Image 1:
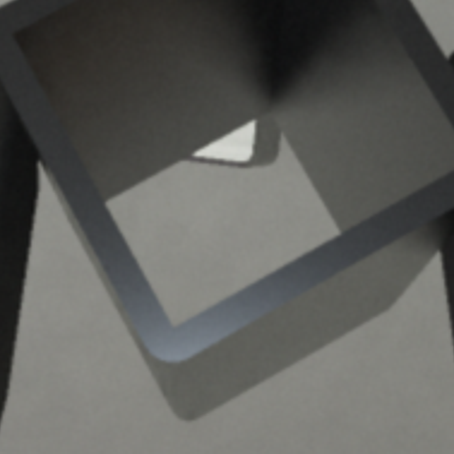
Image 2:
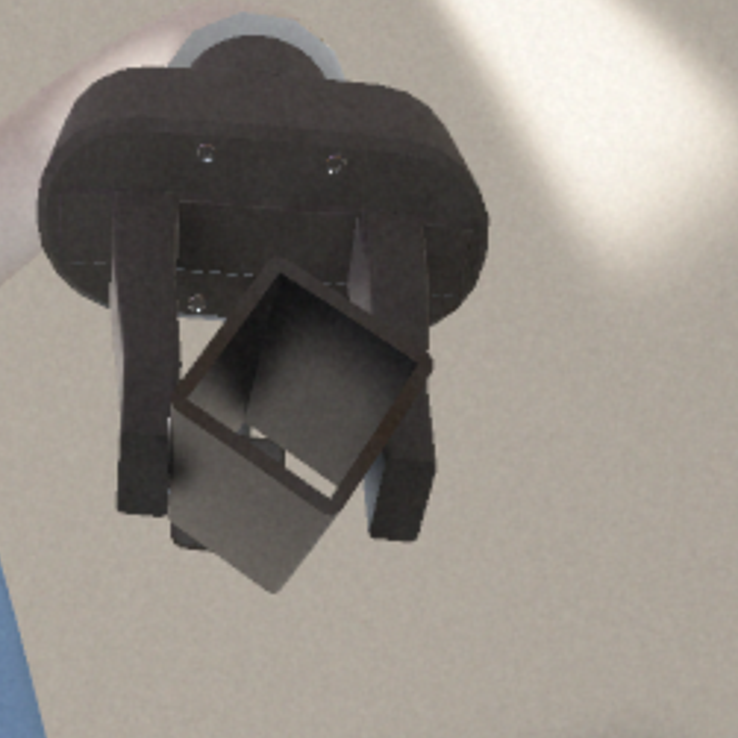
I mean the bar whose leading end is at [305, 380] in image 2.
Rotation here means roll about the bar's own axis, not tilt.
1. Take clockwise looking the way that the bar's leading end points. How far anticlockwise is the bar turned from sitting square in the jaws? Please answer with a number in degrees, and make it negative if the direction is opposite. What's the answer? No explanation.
+30.3

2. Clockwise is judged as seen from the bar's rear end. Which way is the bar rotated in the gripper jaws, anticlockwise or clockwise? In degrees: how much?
30.3° anticlockwise

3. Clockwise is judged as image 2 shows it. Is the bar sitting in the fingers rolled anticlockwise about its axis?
no

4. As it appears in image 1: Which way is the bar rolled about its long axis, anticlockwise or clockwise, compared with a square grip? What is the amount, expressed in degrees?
30.3° anticlockwise
